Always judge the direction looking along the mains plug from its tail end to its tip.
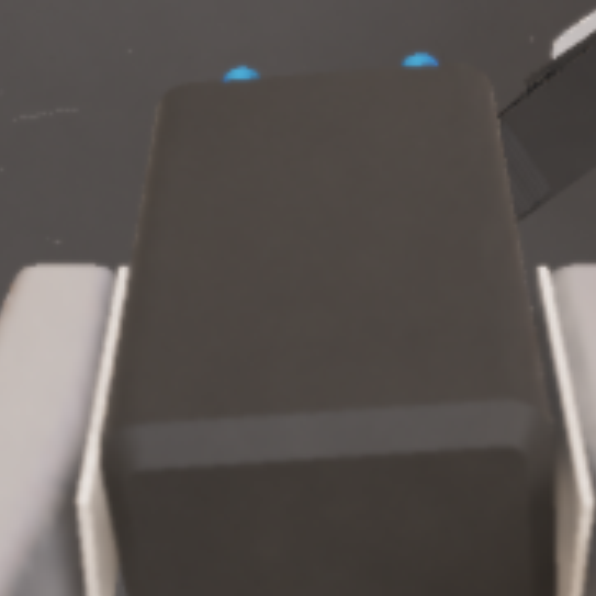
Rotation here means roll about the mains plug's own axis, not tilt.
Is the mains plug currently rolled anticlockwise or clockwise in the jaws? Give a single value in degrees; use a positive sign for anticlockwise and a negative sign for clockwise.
5
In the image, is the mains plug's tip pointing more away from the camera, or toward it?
Away
